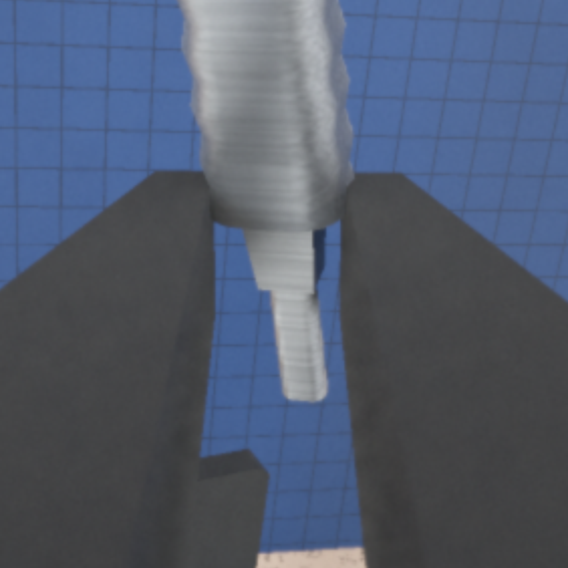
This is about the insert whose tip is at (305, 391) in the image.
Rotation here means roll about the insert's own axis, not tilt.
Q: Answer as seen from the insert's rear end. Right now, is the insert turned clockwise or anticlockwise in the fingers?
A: clockwise
